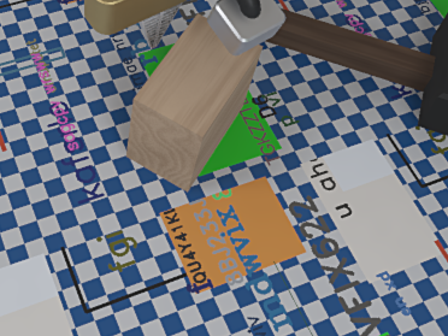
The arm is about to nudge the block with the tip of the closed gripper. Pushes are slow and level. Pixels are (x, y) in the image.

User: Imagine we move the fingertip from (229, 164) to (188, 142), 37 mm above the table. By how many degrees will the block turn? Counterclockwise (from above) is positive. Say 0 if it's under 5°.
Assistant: -20
